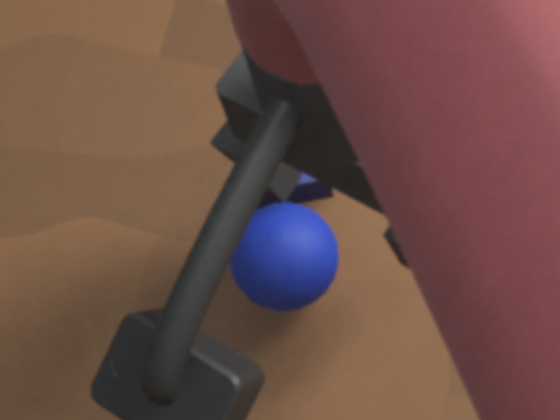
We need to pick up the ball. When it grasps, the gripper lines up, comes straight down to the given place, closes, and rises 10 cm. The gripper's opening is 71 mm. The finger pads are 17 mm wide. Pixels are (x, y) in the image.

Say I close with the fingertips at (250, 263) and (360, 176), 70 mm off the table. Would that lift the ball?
No
